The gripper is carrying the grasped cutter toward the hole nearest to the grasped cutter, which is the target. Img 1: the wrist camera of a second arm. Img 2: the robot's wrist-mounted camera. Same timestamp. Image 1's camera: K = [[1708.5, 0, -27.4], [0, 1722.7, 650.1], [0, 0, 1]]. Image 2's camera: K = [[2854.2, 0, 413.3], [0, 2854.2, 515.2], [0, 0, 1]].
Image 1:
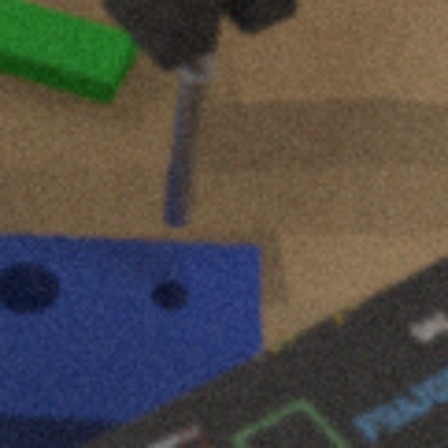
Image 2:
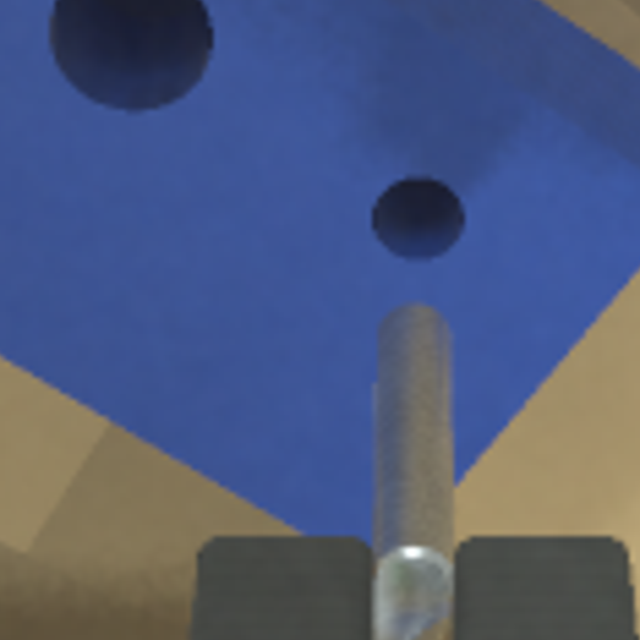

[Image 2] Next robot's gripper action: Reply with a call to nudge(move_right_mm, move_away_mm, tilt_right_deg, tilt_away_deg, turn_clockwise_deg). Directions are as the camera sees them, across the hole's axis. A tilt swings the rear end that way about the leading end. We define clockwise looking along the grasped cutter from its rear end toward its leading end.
nudge(0.3, 0.4, 0, 0, 0)
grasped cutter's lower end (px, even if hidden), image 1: x=176, y=219
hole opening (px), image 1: x=169, y=295
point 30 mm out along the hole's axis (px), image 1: x=190, y=144
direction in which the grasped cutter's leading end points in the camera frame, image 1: [0.01, 0.51, 0.86]
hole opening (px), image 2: x=418, y=219
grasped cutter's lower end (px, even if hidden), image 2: x=413, y=332
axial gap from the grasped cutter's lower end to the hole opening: 16 mm
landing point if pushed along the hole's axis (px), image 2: x=413, y=213
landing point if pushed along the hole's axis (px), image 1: x=166, y=294
